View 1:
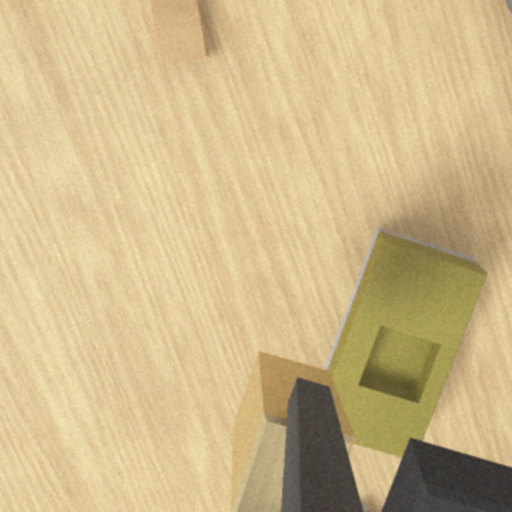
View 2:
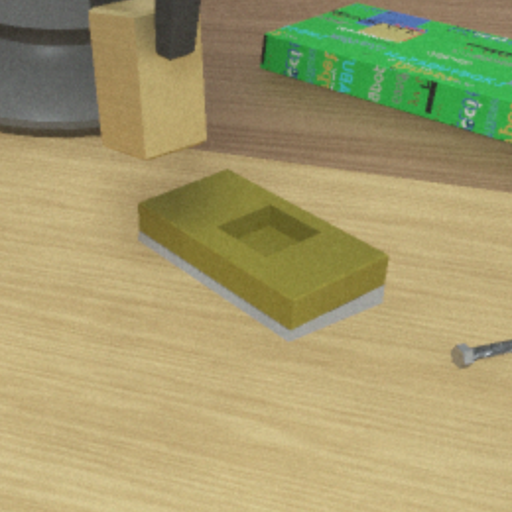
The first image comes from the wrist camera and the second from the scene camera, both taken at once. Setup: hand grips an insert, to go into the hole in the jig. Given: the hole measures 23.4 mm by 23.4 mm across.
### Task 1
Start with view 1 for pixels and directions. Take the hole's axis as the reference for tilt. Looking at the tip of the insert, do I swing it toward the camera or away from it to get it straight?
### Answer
Toward
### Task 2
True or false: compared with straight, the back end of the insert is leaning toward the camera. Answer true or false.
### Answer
true
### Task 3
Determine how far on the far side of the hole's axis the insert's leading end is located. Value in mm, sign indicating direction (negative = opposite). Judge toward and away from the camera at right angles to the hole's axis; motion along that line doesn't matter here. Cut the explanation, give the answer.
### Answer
-23.0
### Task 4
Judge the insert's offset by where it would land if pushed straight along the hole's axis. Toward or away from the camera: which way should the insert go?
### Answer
Away from the camera
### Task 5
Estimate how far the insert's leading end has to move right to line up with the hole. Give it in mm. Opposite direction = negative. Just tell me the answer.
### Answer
37.6
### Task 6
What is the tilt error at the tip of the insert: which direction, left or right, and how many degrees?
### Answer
Left, 7°
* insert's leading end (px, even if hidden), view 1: [281, 396]
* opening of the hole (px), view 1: [399, 364]
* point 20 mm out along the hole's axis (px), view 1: [411, 397]
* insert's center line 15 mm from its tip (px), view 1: [285, 423]
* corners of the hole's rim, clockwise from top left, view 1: [380, 325], [441, 344], [418, 403], [358, 385]
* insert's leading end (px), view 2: [154, 145]
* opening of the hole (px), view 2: [268, 229]
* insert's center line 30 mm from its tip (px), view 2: [145, 34]
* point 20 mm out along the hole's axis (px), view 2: [272, 173]
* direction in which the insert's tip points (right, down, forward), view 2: [0.11, 0.89, 0.45]
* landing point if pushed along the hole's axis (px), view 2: [155, 274]
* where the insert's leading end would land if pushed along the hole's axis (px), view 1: [284, 325]
